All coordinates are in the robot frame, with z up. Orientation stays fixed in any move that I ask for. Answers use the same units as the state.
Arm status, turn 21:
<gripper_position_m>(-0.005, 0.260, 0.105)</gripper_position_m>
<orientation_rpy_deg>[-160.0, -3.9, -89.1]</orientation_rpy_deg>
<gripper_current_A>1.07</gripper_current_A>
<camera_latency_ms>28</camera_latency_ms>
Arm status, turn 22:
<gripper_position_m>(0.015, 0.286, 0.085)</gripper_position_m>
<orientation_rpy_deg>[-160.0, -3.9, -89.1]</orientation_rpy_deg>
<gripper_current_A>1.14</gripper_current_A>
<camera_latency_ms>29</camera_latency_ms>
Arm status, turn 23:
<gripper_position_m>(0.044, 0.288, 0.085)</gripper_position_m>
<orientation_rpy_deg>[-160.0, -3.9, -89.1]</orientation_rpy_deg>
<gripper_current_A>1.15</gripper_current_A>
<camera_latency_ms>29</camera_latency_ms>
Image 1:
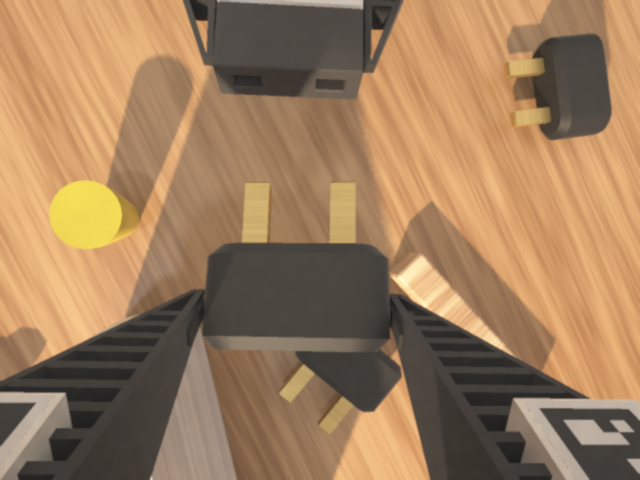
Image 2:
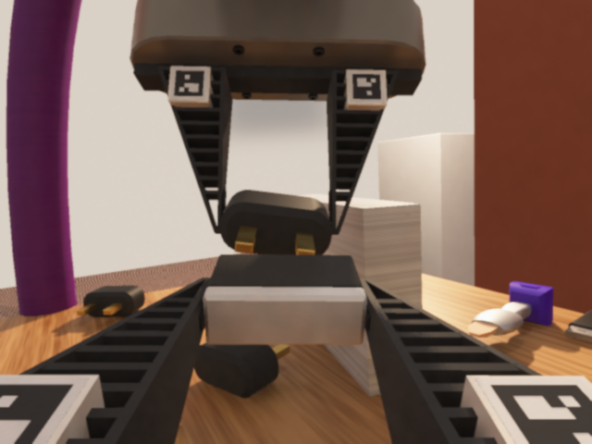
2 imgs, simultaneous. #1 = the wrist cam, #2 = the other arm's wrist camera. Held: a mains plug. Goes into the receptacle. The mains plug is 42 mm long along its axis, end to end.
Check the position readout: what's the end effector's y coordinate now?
0.288 m
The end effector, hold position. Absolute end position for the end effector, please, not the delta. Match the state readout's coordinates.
(0.044, 0.288, 0.085)
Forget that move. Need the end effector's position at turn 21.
(-0.005, 0.260, 0.105)
